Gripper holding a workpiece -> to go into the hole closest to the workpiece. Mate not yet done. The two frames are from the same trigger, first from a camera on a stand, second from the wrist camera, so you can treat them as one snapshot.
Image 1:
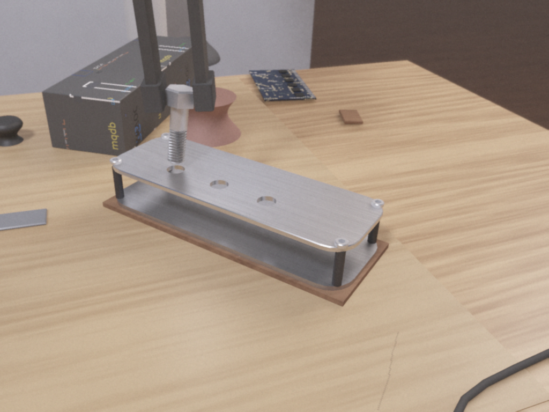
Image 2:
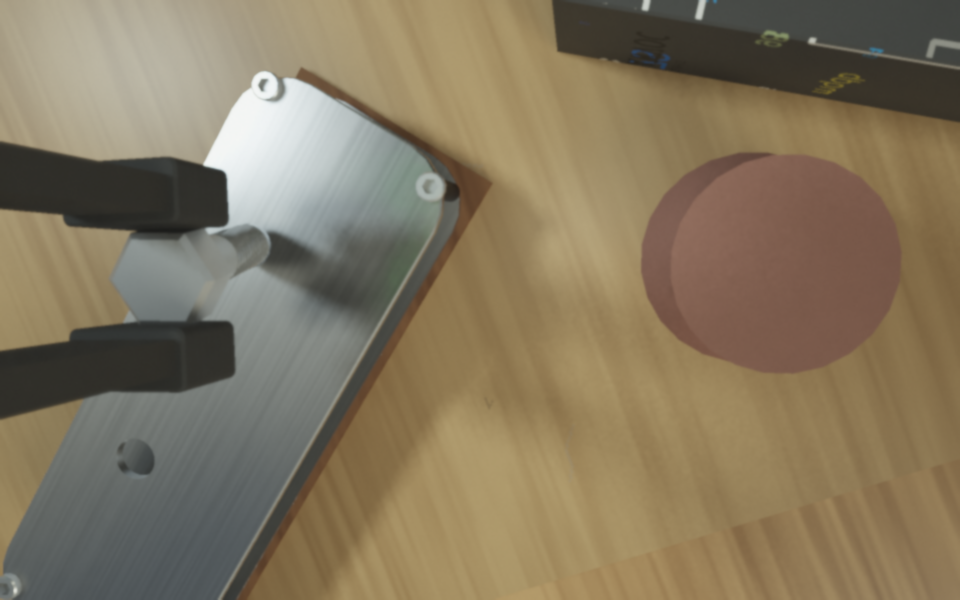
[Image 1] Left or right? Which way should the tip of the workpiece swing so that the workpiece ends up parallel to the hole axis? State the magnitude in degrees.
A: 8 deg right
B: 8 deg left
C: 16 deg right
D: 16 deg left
A
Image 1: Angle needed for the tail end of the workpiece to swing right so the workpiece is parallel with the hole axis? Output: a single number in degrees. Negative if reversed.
-8
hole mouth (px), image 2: (249, 245)
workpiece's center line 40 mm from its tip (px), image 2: (163, 278)
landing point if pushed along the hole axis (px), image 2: (256, 244)
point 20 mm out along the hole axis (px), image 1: (173, 136)
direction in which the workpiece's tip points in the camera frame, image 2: [0.03, -0.22, 0.98]
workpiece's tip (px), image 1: (175, 161)
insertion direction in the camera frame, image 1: [-0.04, 0.86, 0.52]
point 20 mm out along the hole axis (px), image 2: (203, 248)
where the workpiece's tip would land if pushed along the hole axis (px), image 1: (176, 167)
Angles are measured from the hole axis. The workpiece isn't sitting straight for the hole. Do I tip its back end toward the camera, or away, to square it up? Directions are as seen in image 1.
Toward
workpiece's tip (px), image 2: (247, 245)
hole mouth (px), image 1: (175, 169)
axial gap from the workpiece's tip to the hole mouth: 4.3 mm
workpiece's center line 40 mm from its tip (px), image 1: (181, 91)
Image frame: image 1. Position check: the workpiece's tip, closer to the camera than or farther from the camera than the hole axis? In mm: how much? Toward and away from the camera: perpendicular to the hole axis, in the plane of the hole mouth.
farther, 1.8 mm
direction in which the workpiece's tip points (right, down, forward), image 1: [-0.15, 0.90, 0.41]
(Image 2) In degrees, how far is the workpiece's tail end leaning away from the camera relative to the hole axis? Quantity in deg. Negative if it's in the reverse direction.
-6
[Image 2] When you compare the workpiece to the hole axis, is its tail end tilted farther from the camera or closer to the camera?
closer
